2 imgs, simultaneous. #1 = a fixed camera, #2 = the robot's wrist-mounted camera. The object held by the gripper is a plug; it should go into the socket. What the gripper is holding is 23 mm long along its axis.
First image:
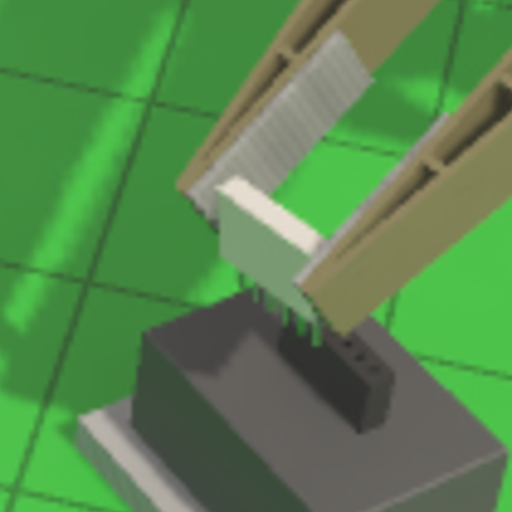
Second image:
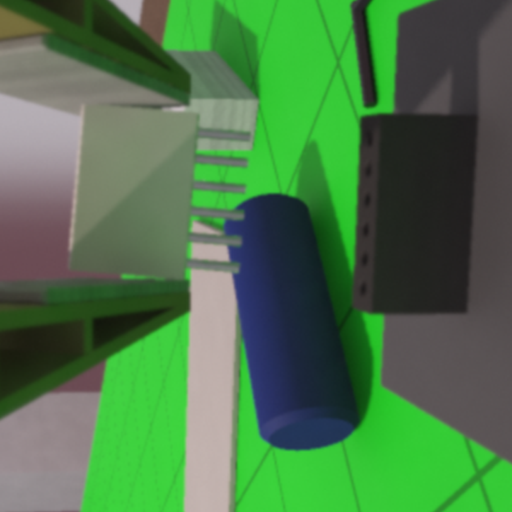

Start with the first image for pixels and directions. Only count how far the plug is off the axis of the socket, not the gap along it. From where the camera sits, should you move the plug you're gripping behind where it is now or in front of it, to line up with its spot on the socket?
Behind
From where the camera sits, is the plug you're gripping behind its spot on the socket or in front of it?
In front
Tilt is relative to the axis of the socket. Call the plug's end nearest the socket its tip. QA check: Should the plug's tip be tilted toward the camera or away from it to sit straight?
The tip should be tilted 3° toward the camera.
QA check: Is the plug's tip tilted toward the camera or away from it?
The tip is tilted 3° away from the camera.
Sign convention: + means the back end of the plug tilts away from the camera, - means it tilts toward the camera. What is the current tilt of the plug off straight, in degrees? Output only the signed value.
-3
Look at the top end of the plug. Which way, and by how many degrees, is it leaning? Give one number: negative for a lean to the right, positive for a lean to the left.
+9°
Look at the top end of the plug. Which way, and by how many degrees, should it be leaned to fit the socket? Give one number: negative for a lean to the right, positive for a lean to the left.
-9°
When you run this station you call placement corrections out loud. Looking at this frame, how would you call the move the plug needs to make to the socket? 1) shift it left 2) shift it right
2
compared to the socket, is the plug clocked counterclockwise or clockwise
counterclockwise
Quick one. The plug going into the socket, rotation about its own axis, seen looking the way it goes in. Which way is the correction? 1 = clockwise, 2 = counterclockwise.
1
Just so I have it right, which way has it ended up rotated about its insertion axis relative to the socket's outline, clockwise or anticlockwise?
Anticlockwise
